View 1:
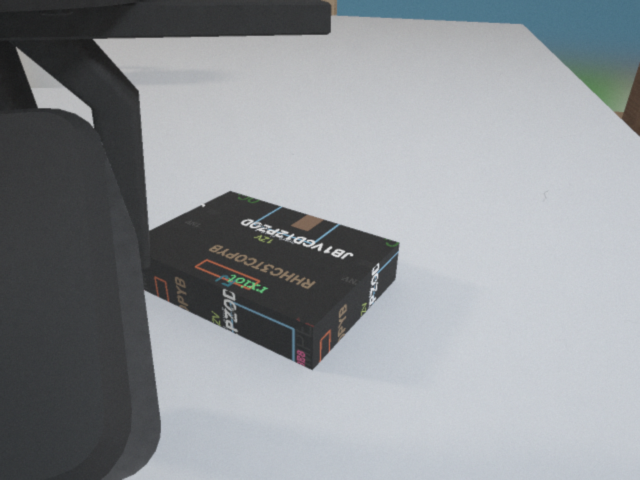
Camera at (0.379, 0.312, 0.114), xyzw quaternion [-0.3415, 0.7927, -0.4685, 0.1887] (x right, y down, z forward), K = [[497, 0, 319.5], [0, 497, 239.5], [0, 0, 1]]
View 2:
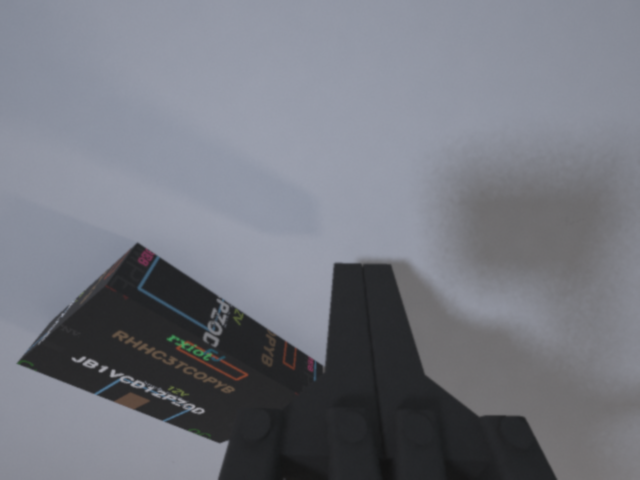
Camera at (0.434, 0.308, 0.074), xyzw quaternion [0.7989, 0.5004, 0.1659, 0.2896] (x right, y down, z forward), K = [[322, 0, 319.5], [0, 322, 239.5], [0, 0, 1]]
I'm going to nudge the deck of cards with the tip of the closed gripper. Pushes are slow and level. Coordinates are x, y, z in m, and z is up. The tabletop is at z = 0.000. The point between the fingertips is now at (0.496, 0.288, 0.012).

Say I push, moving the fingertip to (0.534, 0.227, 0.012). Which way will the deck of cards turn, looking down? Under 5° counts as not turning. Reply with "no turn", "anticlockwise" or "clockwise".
clockwise

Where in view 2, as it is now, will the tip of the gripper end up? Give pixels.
(251, 387)
